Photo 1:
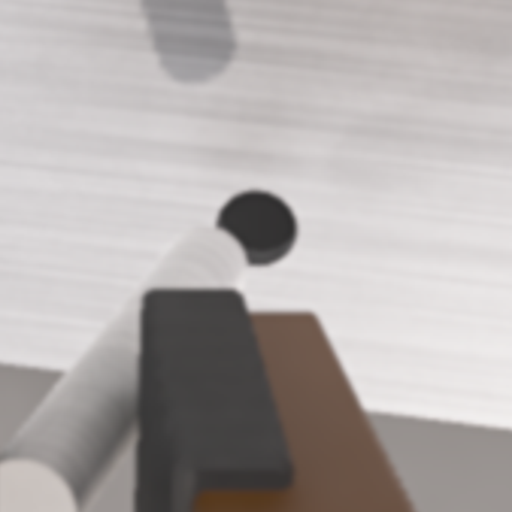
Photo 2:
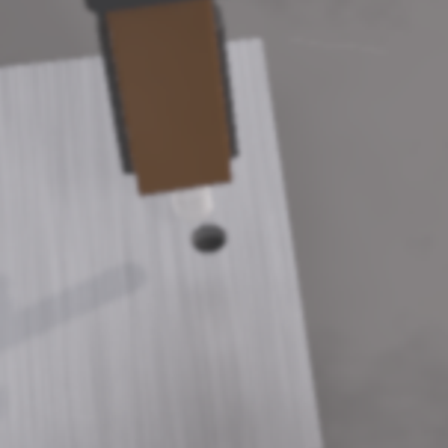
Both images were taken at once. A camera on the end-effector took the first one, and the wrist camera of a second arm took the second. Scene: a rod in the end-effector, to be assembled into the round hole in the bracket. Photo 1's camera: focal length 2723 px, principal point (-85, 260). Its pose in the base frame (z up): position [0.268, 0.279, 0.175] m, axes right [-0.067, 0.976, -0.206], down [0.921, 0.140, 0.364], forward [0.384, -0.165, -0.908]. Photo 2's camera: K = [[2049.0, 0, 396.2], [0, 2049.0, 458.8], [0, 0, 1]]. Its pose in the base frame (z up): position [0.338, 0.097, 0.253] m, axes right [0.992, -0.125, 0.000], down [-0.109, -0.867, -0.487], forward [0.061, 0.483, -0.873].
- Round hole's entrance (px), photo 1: (256, 228)
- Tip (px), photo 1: (206, 266)
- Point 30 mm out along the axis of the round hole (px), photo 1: (206, 421)
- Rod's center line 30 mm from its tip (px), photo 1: (71, 447)
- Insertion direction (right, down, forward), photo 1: [0.21, -0.36, 0.91]
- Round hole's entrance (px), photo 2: (208, 238)
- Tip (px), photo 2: (193, 206)
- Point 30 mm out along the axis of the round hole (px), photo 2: (190, 106)
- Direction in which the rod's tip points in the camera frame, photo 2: [0.02, 0.37, 0.93]
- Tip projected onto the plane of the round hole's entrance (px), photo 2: (200, 252)
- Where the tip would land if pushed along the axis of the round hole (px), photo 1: (224, 203)
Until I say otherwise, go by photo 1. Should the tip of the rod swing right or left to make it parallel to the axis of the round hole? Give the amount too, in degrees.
Left, 8°
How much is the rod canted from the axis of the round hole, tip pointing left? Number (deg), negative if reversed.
-8
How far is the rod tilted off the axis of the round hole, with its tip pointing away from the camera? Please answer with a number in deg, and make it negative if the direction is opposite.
1
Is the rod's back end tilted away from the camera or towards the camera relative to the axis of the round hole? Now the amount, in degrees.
Towards, 1°
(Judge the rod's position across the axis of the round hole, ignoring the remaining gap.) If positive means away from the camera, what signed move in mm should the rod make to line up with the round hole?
+1.1 mm
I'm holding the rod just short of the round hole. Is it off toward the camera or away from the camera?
It's off toward the camera.
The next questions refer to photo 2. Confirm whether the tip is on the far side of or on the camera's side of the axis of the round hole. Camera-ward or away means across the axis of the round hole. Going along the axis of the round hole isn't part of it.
Camera's side
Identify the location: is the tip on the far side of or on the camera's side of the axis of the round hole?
Camera's side
